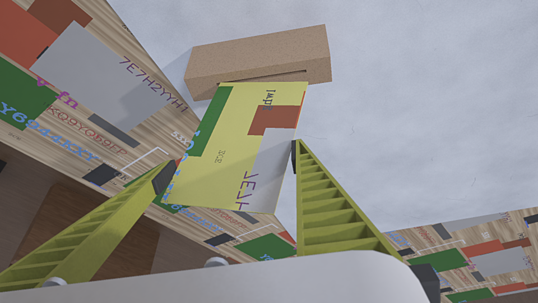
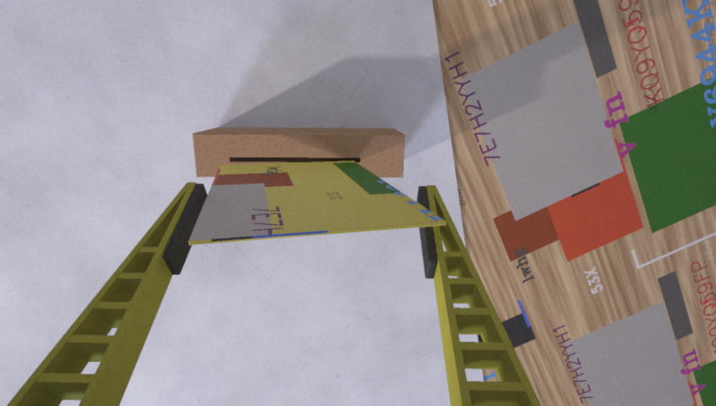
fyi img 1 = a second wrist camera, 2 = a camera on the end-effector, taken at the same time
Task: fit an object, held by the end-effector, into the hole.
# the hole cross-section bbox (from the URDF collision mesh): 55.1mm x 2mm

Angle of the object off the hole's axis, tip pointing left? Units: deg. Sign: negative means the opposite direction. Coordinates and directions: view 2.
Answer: 12
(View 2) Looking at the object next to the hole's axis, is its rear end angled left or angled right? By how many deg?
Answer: Right, 12 deg
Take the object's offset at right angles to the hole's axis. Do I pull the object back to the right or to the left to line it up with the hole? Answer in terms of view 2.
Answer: right
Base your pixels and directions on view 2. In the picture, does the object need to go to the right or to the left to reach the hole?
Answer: It needs to go to the right.
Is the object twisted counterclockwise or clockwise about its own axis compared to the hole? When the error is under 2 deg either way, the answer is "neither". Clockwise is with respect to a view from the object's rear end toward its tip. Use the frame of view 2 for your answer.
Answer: neither
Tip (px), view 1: [262, 82]
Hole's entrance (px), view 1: [260, 77]
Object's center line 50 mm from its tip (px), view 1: [238, 146]
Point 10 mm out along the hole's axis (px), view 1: [259, 88]
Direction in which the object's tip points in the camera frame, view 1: [0.23, -0.75, 0.61]
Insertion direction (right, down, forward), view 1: [0.02, -0.75, 0.66]
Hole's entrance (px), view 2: [295, 159]
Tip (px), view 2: [289, 163]
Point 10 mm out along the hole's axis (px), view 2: [292, 163]
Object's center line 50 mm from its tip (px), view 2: [305, 192]
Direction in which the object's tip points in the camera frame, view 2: [-0.25, -0.26, 0.93]
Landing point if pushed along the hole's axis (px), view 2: [291, 161]
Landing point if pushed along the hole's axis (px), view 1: [263, 76]
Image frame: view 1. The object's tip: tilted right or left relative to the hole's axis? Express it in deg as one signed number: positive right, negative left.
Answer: 12
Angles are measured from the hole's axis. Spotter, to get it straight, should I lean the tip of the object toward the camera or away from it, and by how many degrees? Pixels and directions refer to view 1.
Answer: Away from the camera, 3°
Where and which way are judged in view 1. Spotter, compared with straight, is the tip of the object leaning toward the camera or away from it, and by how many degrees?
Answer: Toward the camera, 3°
